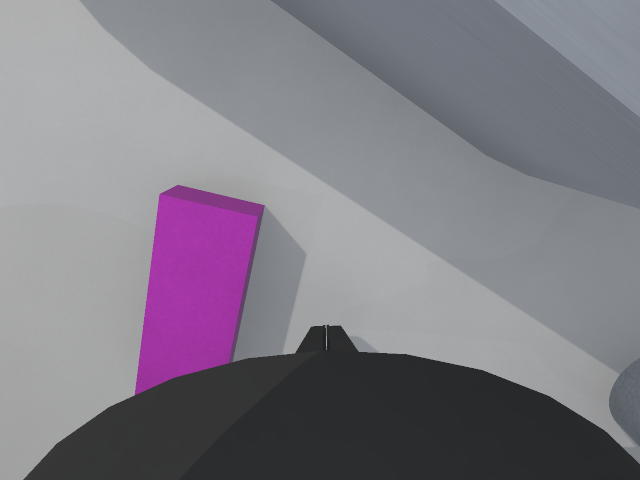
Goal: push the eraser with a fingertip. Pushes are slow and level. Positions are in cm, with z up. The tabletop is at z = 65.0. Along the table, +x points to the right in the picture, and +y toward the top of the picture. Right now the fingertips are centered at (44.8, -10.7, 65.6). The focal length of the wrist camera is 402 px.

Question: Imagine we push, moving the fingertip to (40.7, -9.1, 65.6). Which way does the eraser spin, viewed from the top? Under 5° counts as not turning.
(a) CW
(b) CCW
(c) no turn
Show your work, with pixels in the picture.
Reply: The push goes from (326, 333) to (163, 274).
In the picture, it goes mostly left.
The center of mass is at (198, 302).
The push's line passes above the center of mass.
Pushing left, above the center of mass, turns it counterclockwise.
Answer: b

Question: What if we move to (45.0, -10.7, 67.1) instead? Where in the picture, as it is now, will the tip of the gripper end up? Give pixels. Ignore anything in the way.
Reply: (336, 367)

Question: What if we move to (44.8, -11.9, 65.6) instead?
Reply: (326, 371)

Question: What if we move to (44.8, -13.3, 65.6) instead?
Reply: (325, 415)
